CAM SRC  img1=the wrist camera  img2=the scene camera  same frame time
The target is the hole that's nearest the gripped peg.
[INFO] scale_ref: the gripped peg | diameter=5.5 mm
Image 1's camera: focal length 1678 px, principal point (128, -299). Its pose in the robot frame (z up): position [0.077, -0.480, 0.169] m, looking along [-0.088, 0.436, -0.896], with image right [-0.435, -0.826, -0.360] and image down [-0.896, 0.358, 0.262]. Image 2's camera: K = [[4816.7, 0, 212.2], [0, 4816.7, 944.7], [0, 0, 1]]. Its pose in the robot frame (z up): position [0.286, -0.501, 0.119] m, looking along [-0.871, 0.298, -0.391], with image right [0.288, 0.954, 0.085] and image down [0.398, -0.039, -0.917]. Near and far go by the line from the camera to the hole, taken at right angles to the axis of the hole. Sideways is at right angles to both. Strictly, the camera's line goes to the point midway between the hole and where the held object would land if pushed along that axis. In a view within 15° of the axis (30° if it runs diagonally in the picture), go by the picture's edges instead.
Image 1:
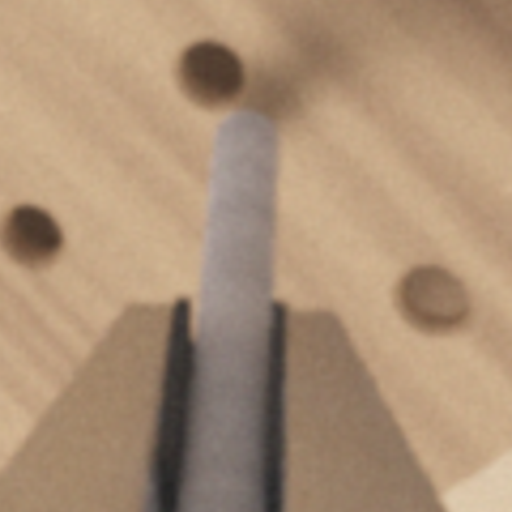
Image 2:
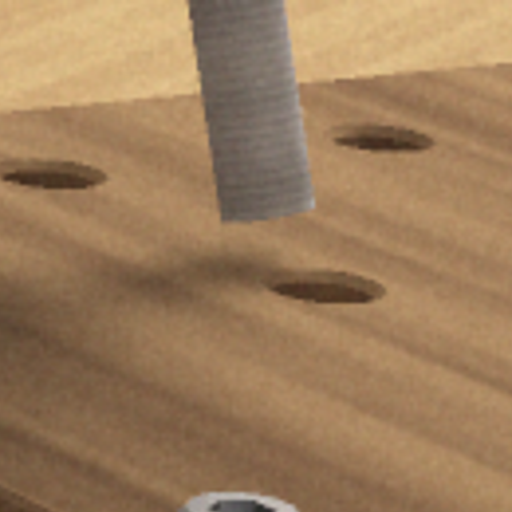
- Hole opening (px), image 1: (210, 74)
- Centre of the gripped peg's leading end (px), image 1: (246, 139)
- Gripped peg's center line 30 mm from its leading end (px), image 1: (228, 407)
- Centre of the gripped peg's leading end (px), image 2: (268, 213)
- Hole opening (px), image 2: (324, 286)
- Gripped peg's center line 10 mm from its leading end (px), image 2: (241, 40)
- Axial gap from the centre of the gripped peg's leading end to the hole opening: 3 mm
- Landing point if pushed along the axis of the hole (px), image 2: (263, 260)
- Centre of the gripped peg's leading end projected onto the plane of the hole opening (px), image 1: (256, 122)

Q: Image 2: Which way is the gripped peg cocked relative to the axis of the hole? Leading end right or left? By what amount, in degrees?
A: Right, 14°

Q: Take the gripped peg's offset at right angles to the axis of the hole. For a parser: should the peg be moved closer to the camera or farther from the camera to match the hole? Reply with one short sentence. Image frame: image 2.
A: It should be moved closer to the camera.

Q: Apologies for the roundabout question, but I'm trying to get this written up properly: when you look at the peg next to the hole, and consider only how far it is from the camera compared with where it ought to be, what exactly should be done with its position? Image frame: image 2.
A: Move it closer to the camera

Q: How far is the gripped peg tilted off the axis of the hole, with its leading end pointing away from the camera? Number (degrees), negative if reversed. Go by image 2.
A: -7
